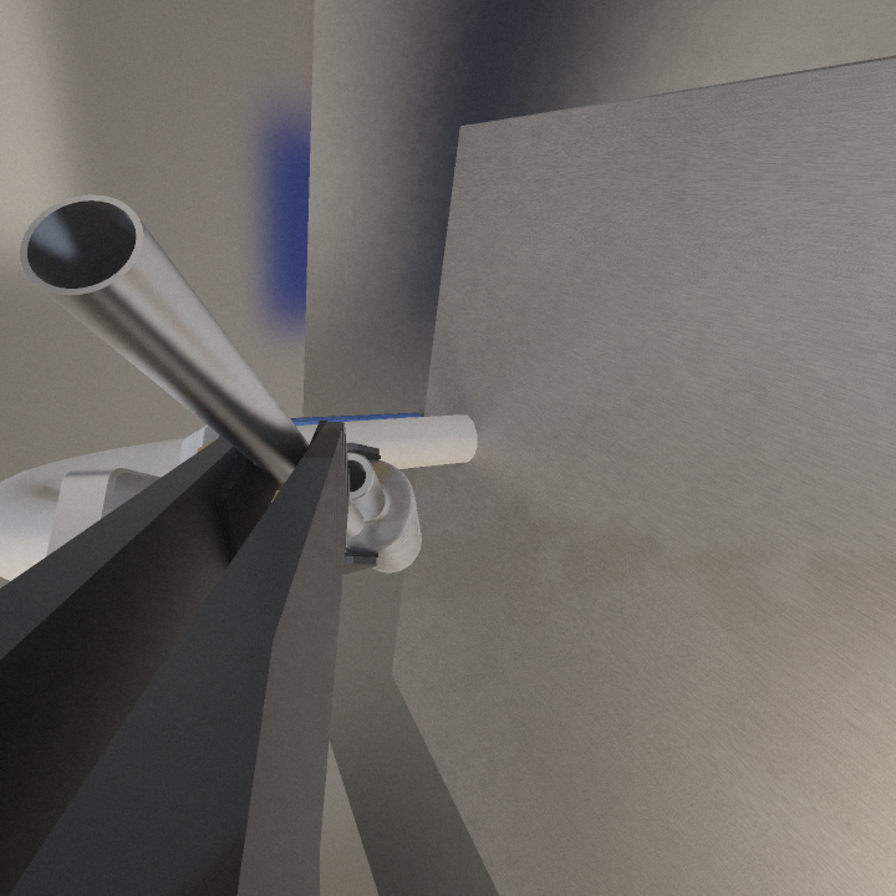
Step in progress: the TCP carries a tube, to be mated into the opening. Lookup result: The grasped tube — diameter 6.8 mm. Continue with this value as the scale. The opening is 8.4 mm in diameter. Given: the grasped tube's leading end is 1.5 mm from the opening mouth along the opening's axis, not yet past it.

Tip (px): (350, 522)
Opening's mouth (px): (349, 476)
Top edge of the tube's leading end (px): (350, 508)
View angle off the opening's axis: 16.9°
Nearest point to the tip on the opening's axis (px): (348, 474)
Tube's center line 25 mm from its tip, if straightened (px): (330, 501)
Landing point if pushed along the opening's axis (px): (350, 523)
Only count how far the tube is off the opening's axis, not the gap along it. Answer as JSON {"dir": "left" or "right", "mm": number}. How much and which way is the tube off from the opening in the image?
{"dir": "right", "mm": 1.1}
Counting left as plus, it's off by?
-1.1 mm
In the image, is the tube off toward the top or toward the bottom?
Bottom
